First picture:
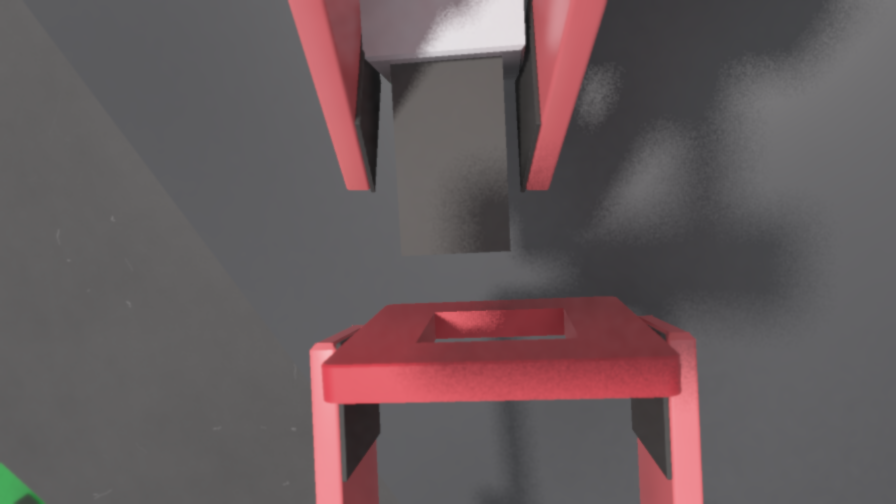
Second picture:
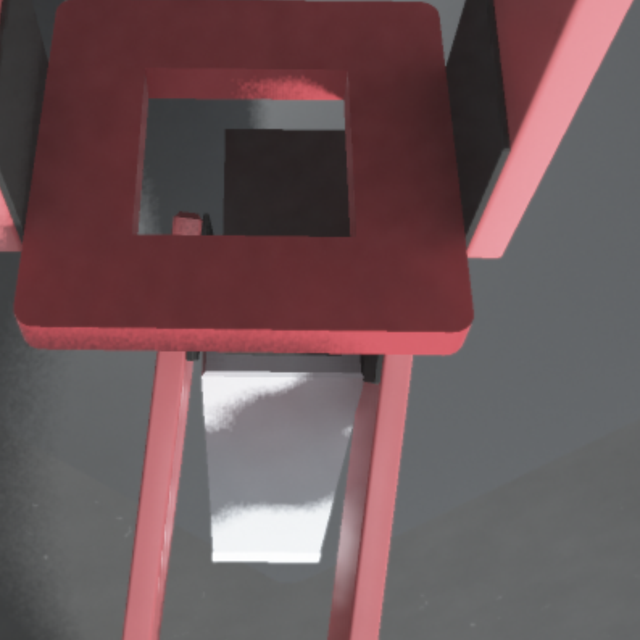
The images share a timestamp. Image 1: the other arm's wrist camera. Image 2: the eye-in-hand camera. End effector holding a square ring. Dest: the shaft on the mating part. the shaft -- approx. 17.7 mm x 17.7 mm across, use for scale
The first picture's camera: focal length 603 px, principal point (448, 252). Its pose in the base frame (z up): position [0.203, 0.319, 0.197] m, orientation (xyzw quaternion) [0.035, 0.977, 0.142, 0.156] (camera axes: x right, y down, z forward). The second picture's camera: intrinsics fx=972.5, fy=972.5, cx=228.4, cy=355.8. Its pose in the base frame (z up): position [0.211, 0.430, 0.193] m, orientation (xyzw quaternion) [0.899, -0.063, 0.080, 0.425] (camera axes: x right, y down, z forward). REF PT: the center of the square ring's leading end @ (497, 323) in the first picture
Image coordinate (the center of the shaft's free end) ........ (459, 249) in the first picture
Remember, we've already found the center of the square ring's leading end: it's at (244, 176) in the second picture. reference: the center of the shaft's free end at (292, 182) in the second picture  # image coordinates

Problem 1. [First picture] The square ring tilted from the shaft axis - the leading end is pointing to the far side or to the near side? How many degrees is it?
0°
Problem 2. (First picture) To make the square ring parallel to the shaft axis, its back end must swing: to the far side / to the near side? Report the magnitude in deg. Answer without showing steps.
0°
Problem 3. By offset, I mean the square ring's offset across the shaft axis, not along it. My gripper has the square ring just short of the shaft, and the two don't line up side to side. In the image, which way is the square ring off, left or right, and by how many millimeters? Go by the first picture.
Right, 6 mm
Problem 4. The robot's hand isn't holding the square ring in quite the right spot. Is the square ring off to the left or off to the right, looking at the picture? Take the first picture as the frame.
It's off to the right.
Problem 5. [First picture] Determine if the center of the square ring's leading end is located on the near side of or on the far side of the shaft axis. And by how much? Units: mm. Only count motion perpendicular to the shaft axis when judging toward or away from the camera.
Near side, 9 mm
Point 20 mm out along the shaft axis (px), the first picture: (465, 360)
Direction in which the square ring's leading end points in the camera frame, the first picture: [-0.05, -1.00, -0.08]
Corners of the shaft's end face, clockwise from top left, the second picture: (225, 128), (358, 129), (365, 239), (222, 238)
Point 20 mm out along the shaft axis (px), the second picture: (302, 68)
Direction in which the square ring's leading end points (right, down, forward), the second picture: [0.01, 0.47, 0.88]
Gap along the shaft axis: 12 mm
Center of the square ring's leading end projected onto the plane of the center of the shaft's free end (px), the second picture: (244, 236)
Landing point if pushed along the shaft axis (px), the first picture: (494, 251)
